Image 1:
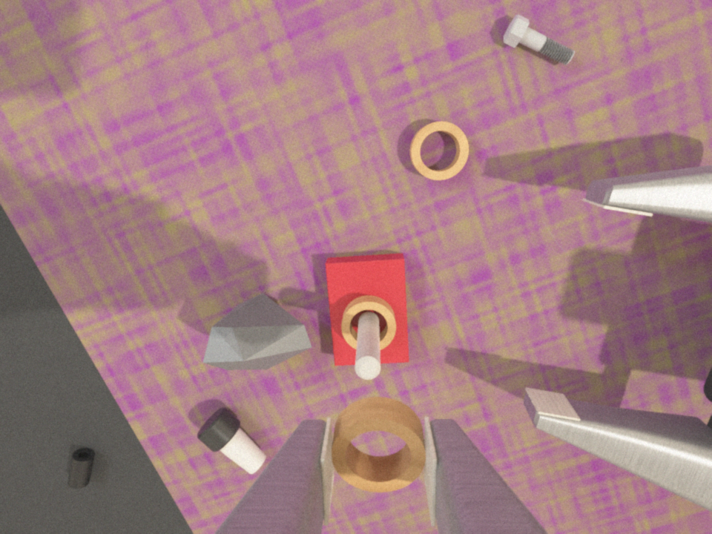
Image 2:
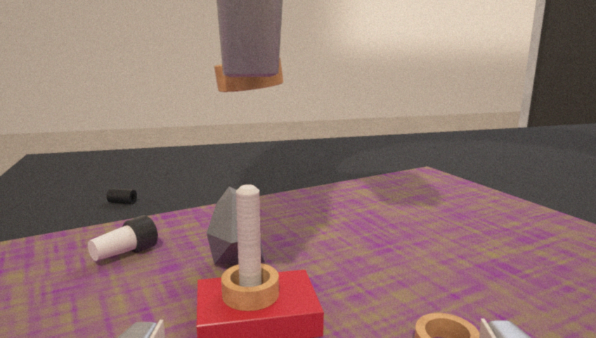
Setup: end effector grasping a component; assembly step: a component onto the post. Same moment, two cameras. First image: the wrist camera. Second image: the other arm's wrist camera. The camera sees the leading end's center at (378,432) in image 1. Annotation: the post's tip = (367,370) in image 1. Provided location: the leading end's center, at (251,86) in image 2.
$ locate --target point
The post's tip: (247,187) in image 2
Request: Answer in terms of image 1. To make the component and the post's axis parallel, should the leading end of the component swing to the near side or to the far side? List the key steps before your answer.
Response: If it were straight, the component would be seen about 35° from end-on
It's seen about 42° from end-on
Its rear end leans 42 - 35 = 7° to the far side, so its leading end points to the near side
Final answer: far side
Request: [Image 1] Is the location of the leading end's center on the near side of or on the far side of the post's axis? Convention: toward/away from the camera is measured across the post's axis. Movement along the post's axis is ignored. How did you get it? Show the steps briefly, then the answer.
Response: Image 1: leading end at (378,432), post at (367,370)
Image 2: leading end at (251,86), post at (247,187)
Let g be the gap along the axis, d the offset away from image 1's camera, and s the offset to the right in image 1
s ≈ 3.3 mm
In image 1 it looks 15.6 mm out along the axis: 0.46 g + 0.89 d - 0.02 s = 15.6
In image 2 it looks 34.9 mm out along the axis: 0.95 g - 0.32 s = 34.9
Solving: g = 37.8 mm, d = -2.0 mm
Final answer: near side
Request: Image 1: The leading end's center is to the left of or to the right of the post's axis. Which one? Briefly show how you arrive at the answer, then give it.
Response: Leading end at (378,432), post at (367,370)
Gap along the axis ≈ 37.9 mm
Pushed straight on, it lands at (377,364)
Its miss has a component of 9.6 px right
Scale that way ≈ 2.95 px/mm
Offset = 9.6 / 2.95 = 3.3 mm
Final answer: right
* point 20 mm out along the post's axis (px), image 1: (366,402)
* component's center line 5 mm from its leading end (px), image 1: (378,446)
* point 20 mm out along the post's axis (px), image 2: (246,135)
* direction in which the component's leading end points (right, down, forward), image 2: [0.12, 0.95, 0.28]
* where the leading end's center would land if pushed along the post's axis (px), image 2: (253,189)
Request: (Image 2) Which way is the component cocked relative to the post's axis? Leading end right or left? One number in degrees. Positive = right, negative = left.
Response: 7
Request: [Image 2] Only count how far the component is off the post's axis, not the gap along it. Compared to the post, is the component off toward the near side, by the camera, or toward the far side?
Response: Toward the near side, 3.2 mm.
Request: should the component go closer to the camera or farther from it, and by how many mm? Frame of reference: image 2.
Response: farther from the camera, 3.2 mm
